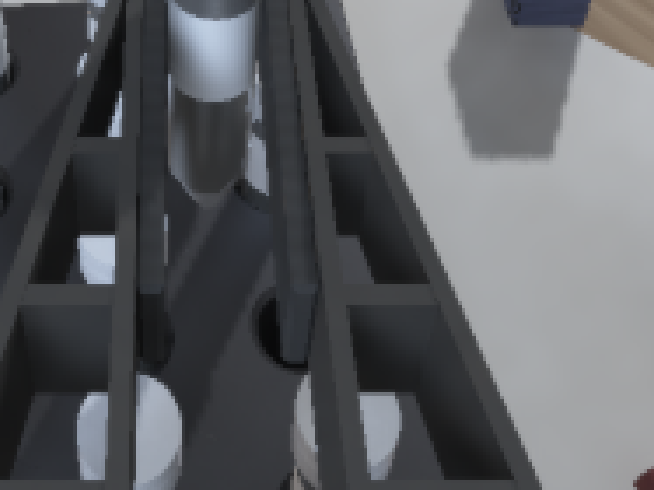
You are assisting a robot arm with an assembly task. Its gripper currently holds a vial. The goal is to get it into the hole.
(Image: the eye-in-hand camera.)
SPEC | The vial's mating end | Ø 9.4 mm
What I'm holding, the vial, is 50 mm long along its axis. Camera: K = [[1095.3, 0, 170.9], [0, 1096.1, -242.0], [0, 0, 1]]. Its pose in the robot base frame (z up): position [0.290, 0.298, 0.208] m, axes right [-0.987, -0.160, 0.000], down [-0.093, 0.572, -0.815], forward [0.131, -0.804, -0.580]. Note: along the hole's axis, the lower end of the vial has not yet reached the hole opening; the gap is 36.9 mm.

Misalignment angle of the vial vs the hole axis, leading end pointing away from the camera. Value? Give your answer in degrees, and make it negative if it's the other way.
0

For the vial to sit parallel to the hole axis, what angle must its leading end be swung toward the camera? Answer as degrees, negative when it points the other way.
0

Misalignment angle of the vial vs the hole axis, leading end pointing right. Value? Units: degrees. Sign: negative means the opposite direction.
0

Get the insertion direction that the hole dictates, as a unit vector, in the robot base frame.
[0.00, 0.00, -1.00]

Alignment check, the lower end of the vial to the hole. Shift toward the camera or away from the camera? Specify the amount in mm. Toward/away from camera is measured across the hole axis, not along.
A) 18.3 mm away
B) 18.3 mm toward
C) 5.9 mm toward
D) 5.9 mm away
D

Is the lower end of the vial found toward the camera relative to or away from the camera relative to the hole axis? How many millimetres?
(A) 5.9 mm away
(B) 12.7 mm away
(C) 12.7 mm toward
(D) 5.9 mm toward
D
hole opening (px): (296, 326)
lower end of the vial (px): (207, 199)
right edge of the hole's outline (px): (335, 331)
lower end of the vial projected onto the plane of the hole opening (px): (202, 355)
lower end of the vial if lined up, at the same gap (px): (316, 169)
